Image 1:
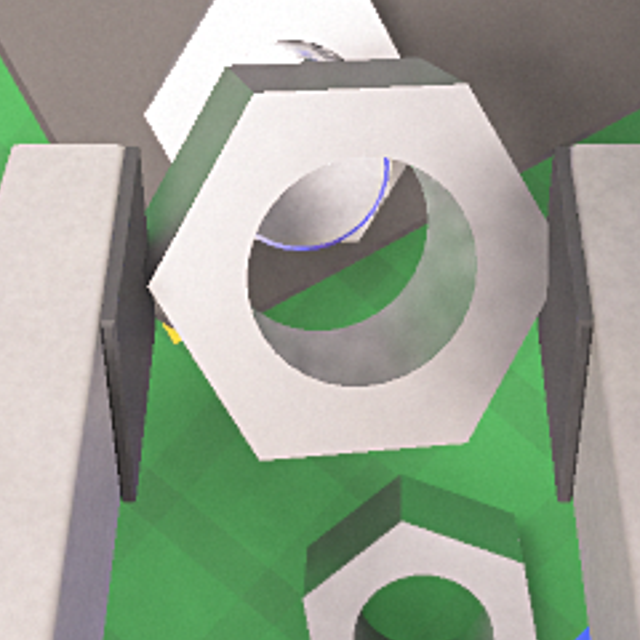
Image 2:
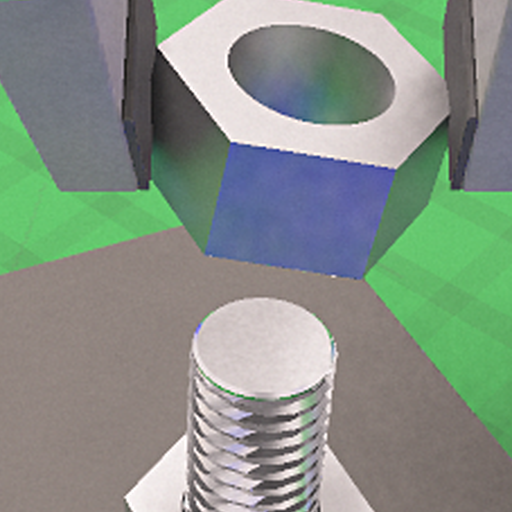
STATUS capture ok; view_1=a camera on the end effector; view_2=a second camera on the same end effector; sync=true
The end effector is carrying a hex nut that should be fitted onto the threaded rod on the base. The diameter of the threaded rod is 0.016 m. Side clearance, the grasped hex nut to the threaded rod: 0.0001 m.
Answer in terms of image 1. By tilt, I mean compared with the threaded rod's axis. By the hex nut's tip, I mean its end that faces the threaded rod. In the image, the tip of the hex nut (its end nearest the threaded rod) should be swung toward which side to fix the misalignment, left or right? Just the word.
right
